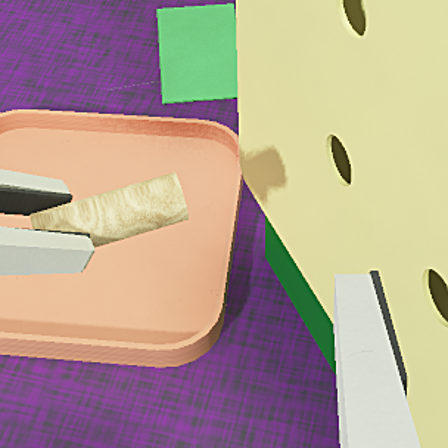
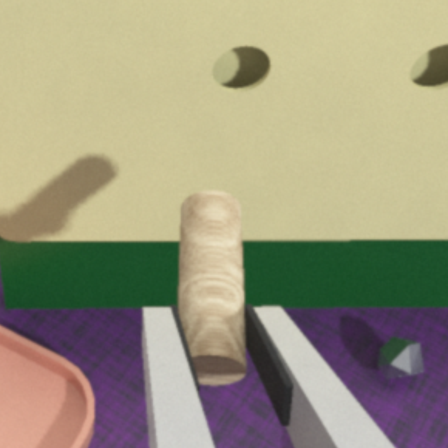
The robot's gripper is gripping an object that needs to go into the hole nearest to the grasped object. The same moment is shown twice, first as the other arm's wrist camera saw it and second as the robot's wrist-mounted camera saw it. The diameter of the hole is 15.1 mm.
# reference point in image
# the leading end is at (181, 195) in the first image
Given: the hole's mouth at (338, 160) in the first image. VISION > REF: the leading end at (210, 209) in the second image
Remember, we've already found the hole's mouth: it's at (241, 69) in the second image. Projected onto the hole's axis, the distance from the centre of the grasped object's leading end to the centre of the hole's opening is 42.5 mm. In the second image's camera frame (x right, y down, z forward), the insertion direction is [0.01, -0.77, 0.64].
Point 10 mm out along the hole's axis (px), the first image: (306, 171)
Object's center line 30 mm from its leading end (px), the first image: (76, 227)
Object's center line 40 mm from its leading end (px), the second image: (211, 366)
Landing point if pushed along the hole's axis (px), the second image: (191, 91)
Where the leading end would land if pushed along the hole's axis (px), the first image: (317, 150)
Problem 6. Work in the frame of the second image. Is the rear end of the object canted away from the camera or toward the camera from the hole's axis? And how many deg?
Away, 2°
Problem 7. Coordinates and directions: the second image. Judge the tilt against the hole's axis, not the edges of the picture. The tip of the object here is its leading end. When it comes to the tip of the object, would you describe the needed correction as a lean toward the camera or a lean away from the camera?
Away
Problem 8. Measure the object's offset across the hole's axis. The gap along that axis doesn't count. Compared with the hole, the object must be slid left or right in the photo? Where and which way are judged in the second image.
Right
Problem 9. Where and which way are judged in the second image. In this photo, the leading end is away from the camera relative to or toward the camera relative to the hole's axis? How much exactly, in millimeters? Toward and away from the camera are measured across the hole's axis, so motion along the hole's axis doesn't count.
Away, 3 mm
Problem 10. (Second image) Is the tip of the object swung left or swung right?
It's swung right.
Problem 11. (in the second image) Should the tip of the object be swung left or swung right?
It should be swung left.
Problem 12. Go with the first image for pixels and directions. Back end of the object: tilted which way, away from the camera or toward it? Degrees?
Away from the camera, 7°
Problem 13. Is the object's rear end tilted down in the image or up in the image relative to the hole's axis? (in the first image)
Up
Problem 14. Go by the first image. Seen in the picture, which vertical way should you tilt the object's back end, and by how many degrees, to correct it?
Down, 2°
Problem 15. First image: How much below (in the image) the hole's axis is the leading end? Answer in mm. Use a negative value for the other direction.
-5
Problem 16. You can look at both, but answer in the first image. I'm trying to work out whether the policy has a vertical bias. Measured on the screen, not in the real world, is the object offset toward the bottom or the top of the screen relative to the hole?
Top
